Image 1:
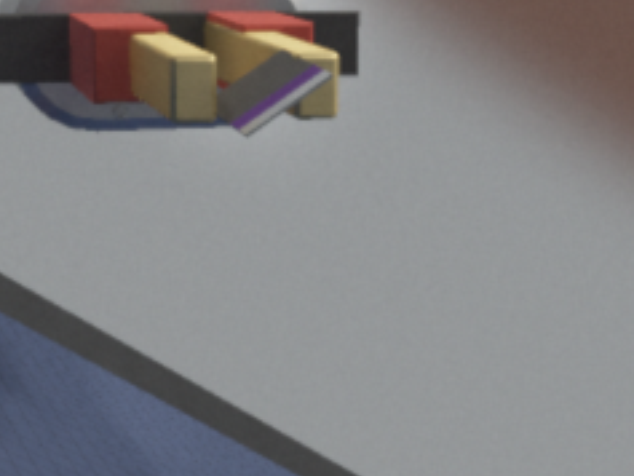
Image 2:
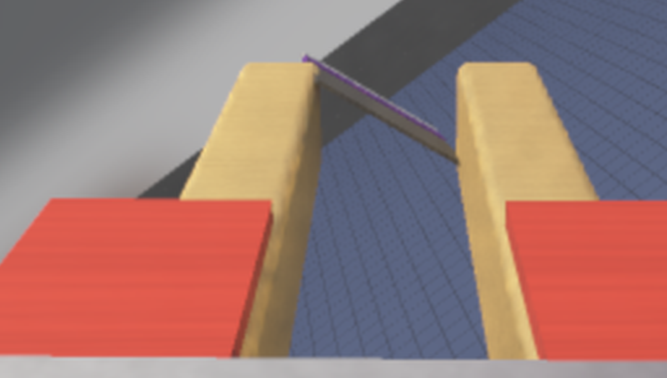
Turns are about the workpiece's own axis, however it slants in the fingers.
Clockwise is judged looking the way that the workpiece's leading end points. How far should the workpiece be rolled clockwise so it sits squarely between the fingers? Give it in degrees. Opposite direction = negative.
-31

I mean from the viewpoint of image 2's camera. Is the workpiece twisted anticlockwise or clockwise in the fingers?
Clockwise

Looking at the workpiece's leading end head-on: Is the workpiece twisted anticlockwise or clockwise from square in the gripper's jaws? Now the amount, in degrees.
31 degrees anticlockwise

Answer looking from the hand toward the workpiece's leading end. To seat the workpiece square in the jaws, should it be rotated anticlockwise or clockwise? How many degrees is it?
31 degrees anticlockwise
